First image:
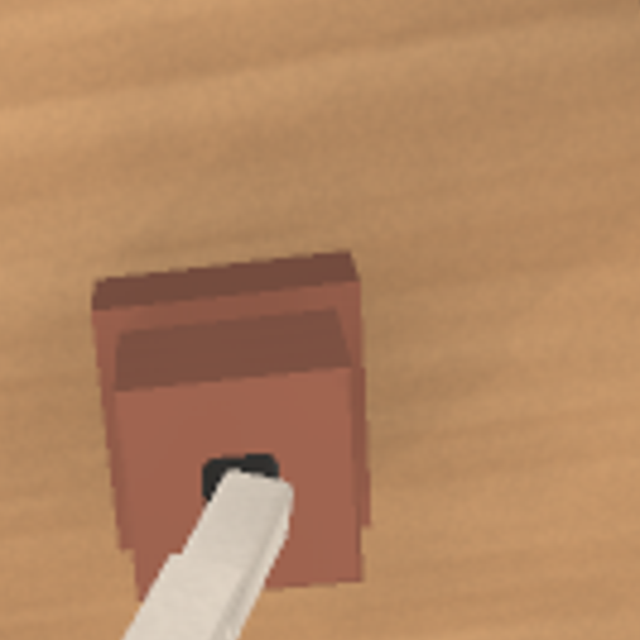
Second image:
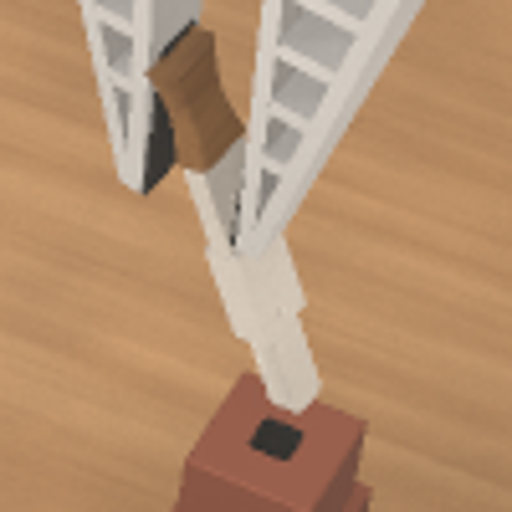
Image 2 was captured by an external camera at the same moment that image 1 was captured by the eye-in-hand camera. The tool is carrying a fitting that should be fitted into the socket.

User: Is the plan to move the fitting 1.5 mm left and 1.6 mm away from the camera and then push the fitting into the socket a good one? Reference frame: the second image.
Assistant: No. That move goes the wrong way. Swing the fitting's back end 19° right, pivoting on its tip. Twist it 12° counterclockwise, as seen from its back end. Shift the fitting 1.5 mm left and 1.6 mm towards the camera. Then slide it straight in.
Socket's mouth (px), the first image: (241, 490)
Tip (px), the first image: (256, 504)
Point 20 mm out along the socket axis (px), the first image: (252, 605)
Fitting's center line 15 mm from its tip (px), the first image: (197, 618)
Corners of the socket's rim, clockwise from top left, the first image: (199, 459), (277, 451), (282, 522), (206, 529)
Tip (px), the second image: (296, 394)
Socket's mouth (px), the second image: (276, 439)
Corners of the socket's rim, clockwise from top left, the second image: (265, 415), (307, 432), (287, 463), (246, 445)
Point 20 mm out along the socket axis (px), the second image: (294, 335)
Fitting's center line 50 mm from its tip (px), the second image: (197, 106)
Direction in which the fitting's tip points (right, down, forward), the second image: [0.32, 0.60, 0.74]
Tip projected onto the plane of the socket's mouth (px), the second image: (289, 432)
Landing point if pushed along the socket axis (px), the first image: (252, 466)

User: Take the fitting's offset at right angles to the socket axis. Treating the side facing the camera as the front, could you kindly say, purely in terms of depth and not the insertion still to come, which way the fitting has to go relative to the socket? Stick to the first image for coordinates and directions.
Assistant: Toward the back

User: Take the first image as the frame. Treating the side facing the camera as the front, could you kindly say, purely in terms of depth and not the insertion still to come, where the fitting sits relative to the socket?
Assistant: In front of it
